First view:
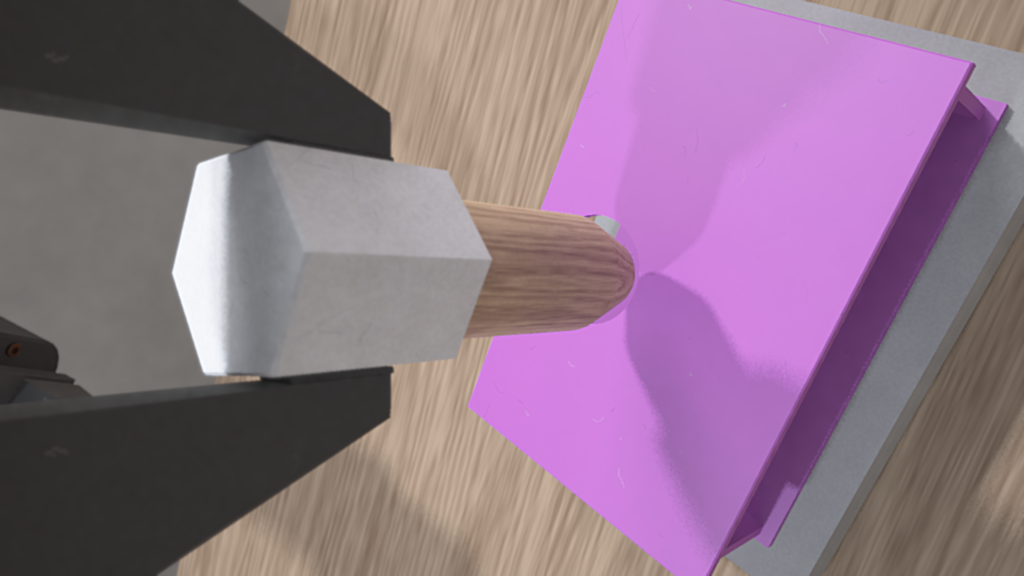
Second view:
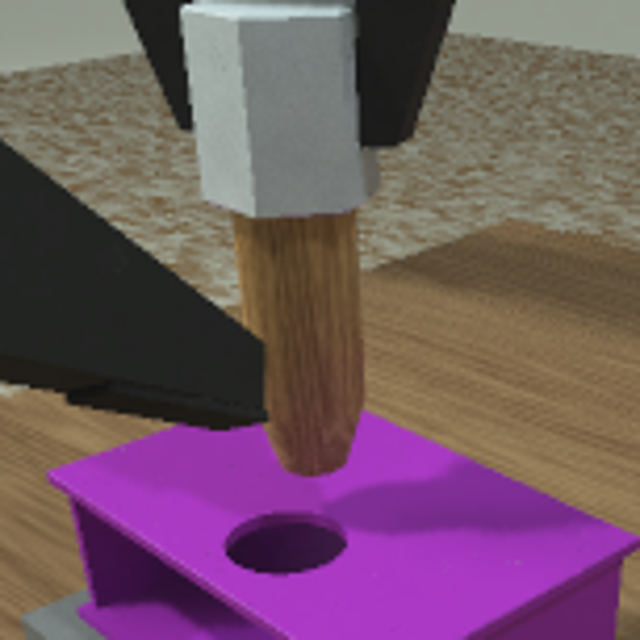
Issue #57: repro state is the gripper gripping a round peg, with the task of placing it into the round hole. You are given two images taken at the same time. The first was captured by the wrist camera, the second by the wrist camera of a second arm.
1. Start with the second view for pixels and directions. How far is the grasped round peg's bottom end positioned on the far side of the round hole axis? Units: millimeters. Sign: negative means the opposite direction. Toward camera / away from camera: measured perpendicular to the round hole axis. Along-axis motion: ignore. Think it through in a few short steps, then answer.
The second view: leading end at (313, 460), round hole at (286, 541)
The first view: leading end at (606, 273), round hole at (591, 269)
Let g be the gap along the axis, d the offset away from the second view's camera, and s the offset to the right in the second view
s ≈ 7.8 mm
In the second view it looks 17.9 mm out along the axis: 0.86 g + 0.5 d - 0.01 s = 17.9
In the first view it looks -3.3 mm out along the axis: 0.57 g - 0.71 d - 0.42 s = -3.3
Solving: g = 14.2 mm, d = 11.5 mm
Final answer: 11.5
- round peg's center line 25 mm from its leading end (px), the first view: (538, 271)
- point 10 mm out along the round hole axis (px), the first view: (568, 268)
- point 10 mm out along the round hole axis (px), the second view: (282, 502)
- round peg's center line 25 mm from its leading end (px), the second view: (305, 356)
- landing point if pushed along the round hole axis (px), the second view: (317, 514)
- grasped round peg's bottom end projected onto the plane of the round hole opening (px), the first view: (638, 274)

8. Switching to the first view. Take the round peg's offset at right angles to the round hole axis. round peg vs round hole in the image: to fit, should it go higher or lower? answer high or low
high

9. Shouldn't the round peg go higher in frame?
Yes
